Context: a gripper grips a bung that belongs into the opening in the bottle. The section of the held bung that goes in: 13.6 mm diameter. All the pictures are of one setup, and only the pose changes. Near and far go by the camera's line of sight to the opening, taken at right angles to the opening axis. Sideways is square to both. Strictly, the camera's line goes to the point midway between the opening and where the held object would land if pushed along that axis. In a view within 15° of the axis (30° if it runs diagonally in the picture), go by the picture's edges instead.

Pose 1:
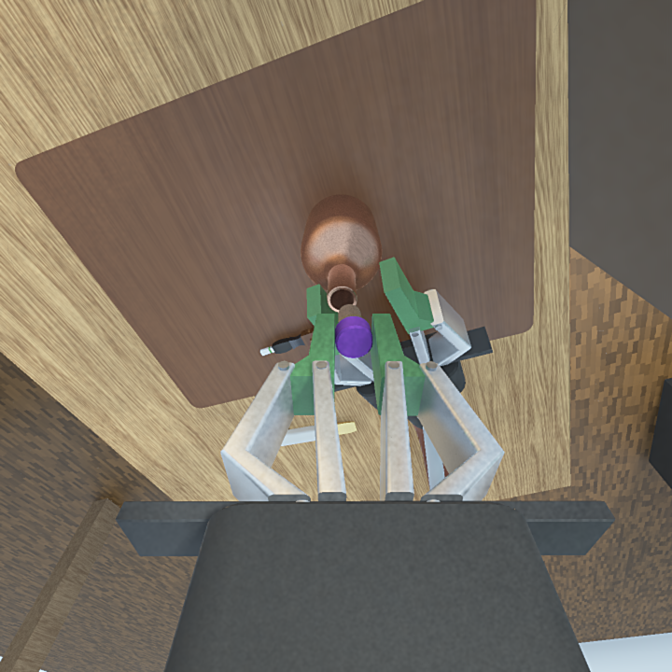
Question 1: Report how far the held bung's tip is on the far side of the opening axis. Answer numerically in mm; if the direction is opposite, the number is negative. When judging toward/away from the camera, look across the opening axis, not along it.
+3.6
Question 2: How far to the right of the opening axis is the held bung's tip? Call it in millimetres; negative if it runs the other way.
+3.9
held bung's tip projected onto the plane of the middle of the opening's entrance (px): x=348, y=305
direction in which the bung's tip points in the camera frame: [-0.06, -0.52, 0.85]

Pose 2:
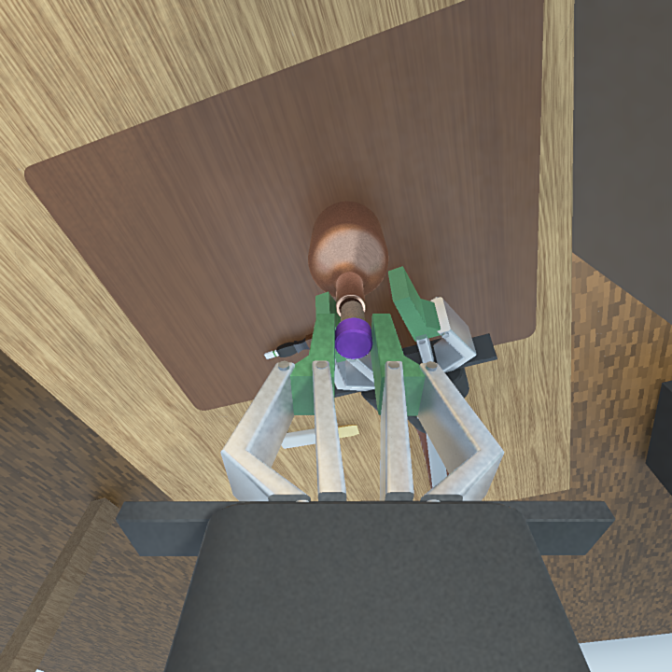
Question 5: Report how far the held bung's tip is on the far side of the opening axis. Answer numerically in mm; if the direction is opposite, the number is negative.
-4.1
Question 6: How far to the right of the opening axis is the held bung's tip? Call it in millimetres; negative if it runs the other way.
+0.8
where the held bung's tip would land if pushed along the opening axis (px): x=351, y=302
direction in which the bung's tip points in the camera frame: [0.00, -0.63, 0.78]

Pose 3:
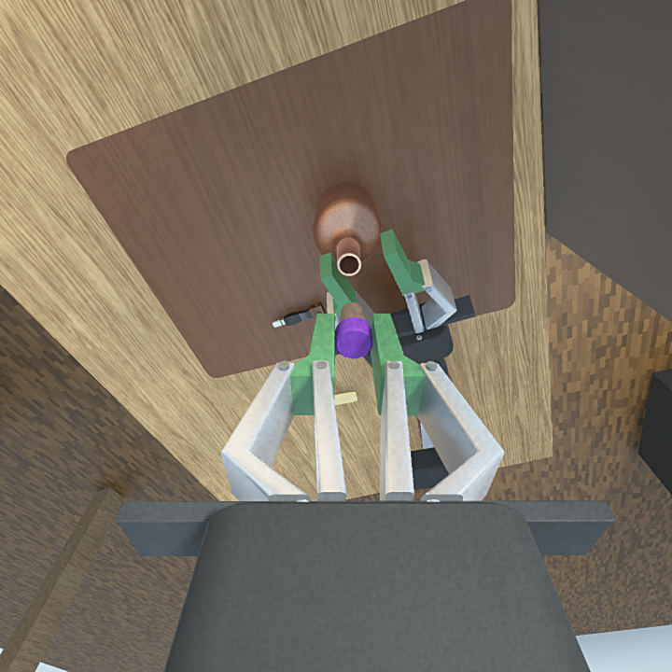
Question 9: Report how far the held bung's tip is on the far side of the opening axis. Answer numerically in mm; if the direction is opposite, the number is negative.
0.0
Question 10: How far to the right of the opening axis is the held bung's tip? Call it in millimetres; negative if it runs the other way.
0.0
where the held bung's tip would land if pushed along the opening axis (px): x=349, y=264
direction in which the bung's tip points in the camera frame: [-0.01, -0.59, 0.81]

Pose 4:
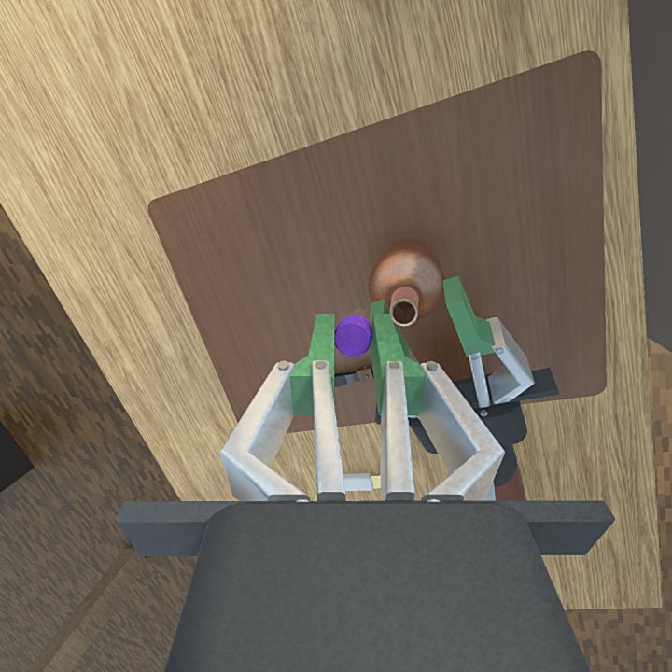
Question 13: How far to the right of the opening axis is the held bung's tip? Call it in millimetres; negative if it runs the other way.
-24.5
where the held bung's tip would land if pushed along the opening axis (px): x=364, y=308
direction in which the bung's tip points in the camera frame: [0.17, -0.38, 0.91]

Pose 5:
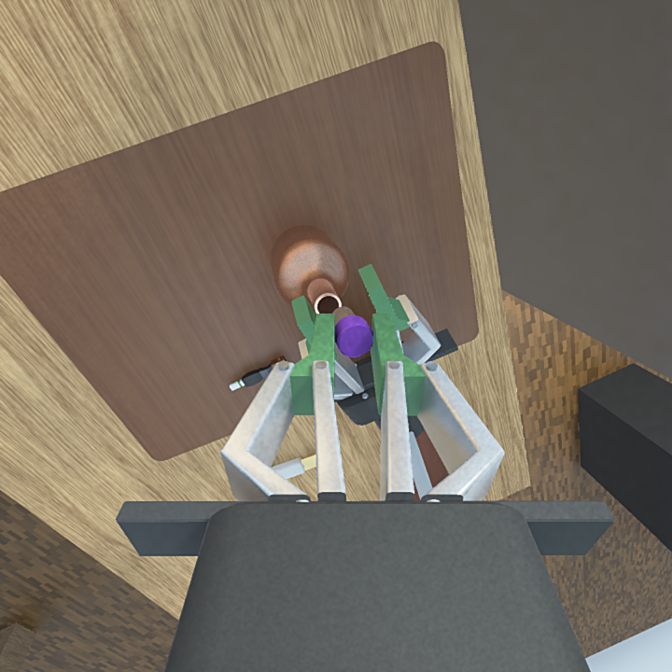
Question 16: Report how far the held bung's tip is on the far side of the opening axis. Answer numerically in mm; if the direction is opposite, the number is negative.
-0.7
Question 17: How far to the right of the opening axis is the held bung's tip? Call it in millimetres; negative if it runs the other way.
+4.5
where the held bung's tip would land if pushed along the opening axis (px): x=334, y=302
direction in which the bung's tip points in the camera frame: [-0.21, -0.45, 0.87]

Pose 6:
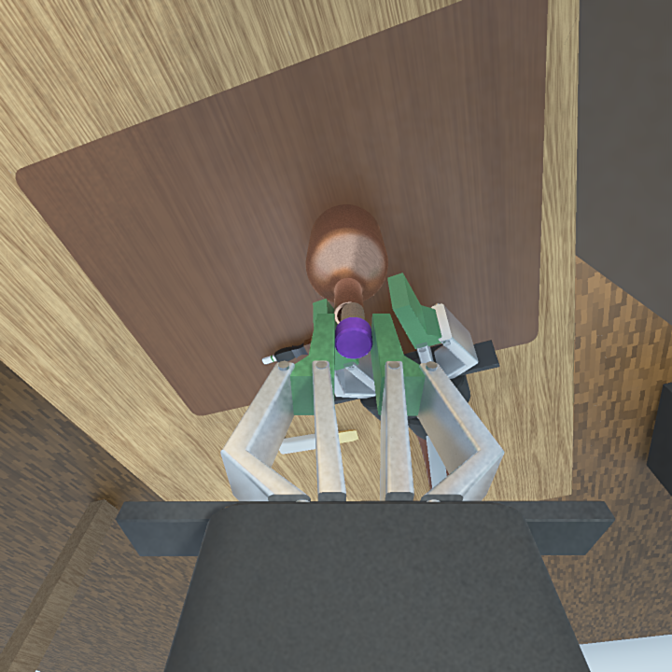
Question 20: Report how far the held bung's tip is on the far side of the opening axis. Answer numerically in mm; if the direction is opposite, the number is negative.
-3.3
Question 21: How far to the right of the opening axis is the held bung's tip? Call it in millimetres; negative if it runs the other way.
+2.1
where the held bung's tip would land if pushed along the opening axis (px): x=352, y=310
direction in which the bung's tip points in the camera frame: [0.01, -0.58, 0.81]

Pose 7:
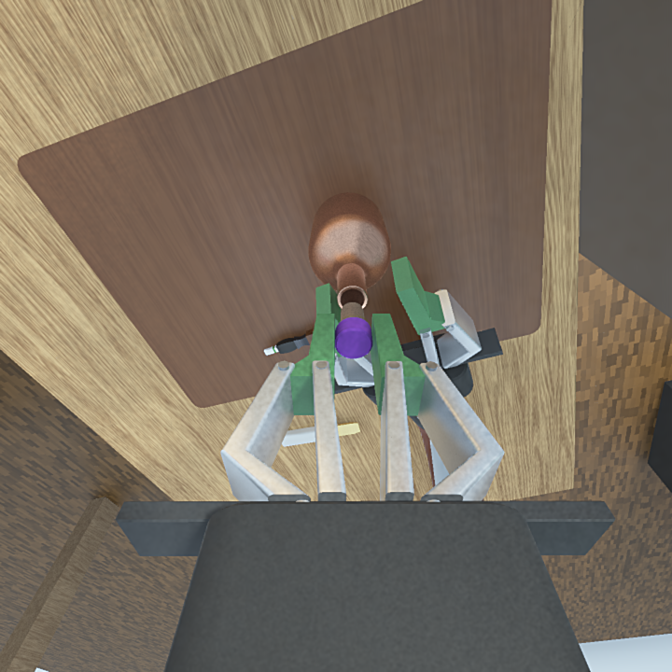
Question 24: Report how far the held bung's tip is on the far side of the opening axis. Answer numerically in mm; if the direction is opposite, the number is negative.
+4.2
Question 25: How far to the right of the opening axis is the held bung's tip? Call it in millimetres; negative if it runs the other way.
-0.6
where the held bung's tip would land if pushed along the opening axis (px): x=351, y=306
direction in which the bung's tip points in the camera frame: [0.00, -0.59, 0.81]

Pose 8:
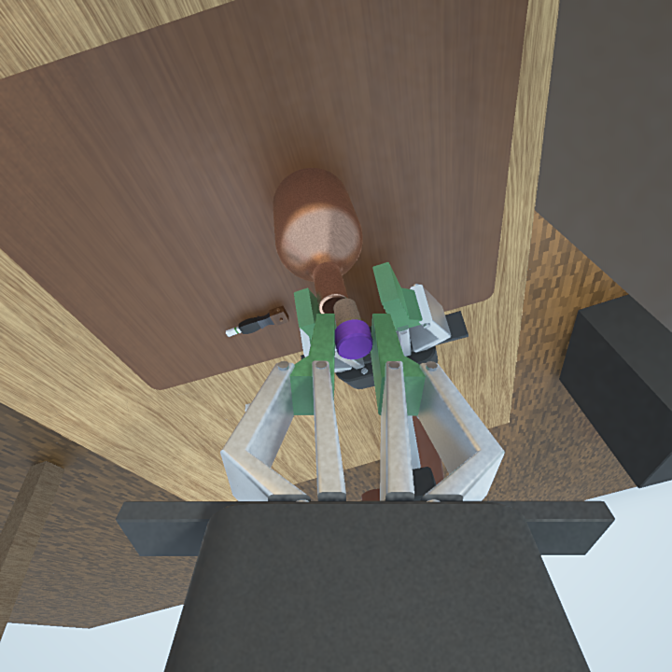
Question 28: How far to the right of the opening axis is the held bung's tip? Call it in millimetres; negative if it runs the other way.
+5.6
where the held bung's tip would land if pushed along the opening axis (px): x=344, y=305
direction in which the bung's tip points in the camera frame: [-0.16, -0.72, 0.68]
